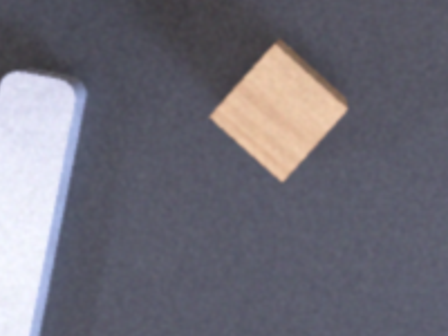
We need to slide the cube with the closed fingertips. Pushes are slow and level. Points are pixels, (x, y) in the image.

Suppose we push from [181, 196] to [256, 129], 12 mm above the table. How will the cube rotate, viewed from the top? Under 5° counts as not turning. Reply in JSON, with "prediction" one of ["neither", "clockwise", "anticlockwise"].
{"prediction": "neither"}
